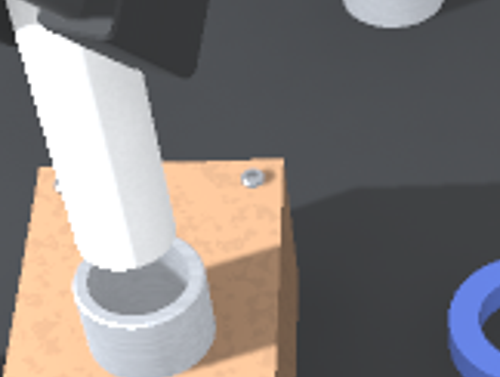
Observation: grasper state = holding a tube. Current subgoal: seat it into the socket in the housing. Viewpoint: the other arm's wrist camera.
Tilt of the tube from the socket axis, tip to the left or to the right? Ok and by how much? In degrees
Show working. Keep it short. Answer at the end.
Tip at [126, 233]
30 mm back along its center line: [88, 86]
If it were straight, that would be at [90, 86]
The difference has a component of 1.4 px to the left
At about 7.05 px/mm, that's 1.4 / 7.05 = 0.2 mm
Its top leans asin(0.2 / 30) = 0° that way
So: 0°
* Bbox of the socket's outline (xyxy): [86, 240, 190, 315]
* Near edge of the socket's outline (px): [147, 314]
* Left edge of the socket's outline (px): [87, 288]
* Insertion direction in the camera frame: [0.01, 0.60, 0.80]
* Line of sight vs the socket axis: 44°
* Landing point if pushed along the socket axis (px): [136, 276]
